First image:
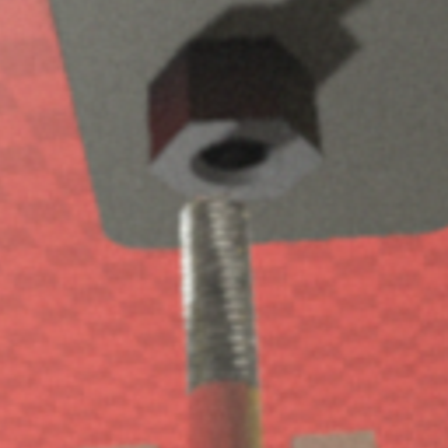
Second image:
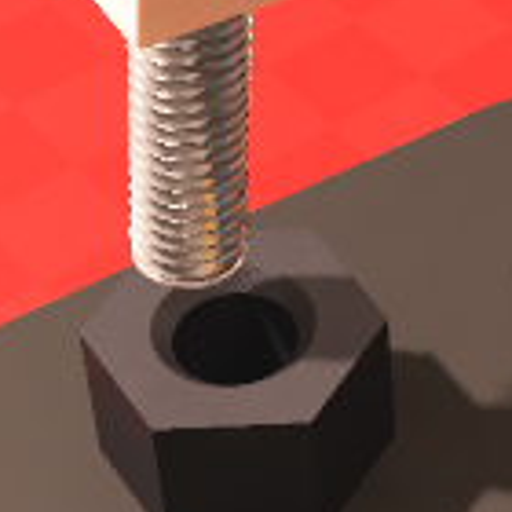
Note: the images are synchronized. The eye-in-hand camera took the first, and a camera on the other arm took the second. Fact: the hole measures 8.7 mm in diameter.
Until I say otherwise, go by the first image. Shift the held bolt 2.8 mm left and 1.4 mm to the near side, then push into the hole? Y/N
No. That move goes the wrong way. Tilt the held bolt's back end 7 degrees to the far side, pivoting on its leading end. Move the held bolt 2.8 mm right and 1.4 mm to the near side. Then slide it straight in.
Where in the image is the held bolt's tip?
[215, 210]
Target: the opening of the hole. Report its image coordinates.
[236, 163]
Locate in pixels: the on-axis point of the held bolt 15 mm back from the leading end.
[220, 325]
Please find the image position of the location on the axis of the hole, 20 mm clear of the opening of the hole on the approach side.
[246, 321]
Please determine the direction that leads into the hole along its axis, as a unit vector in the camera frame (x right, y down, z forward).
[-0.07, -0.80, 0.59]
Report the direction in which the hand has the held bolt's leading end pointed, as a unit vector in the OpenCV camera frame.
[-0.06, -0.73, 0.68]
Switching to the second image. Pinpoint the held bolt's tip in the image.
[188, 252]
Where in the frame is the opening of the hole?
[233, 325]
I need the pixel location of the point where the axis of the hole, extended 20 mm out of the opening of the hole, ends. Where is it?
[207, 109]
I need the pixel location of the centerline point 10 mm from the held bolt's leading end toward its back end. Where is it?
[189, 138]
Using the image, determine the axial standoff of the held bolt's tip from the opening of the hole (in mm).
5.5
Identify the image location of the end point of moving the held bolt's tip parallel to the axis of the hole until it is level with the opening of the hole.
[196, 309]
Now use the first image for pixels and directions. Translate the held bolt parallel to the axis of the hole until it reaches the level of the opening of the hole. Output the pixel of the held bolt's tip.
[213, 170]
